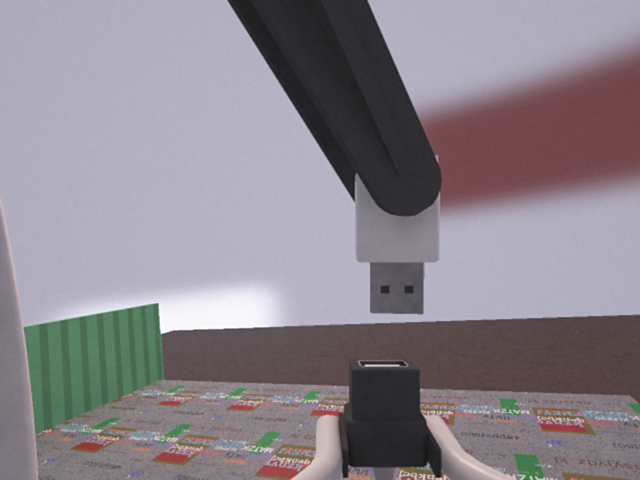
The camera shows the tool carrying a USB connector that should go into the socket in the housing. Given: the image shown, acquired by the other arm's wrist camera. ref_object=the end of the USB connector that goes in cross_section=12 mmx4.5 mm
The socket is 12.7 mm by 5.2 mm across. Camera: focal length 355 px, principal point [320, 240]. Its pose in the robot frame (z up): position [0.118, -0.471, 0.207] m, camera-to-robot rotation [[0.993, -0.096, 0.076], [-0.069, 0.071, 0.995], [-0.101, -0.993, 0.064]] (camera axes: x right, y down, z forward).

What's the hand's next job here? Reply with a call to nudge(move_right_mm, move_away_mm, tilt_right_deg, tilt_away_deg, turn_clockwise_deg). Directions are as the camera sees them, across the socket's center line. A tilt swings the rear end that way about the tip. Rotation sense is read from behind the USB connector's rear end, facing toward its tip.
nudge(-3.5, 17.6, -1, 10, -8)
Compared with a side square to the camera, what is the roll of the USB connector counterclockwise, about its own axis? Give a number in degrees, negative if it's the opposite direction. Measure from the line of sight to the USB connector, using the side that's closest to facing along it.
4.2
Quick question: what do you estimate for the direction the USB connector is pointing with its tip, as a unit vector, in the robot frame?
[-0.06, 0.17, -0.98]
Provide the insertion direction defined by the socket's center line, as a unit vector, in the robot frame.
[-0.10, 0.01, -0.99]
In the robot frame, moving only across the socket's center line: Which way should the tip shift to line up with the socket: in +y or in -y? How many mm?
+y, 17.9 mm
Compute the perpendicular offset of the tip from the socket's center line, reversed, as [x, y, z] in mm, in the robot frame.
[1.1, 17.9, 0.0]
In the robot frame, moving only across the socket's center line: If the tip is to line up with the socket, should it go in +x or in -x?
+x
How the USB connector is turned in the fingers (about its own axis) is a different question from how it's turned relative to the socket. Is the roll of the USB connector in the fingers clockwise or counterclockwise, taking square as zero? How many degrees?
clockwise, 18.6 degrees
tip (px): [396, 311]
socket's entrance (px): [382, 363]
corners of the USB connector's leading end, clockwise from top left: [370, 307], [421, 308], [424, 314], [370, 313]
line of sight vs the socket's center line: 74.7 degrees
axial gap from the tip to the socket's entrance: 17.0 mm
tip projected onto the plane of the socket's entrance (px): [397, 385]
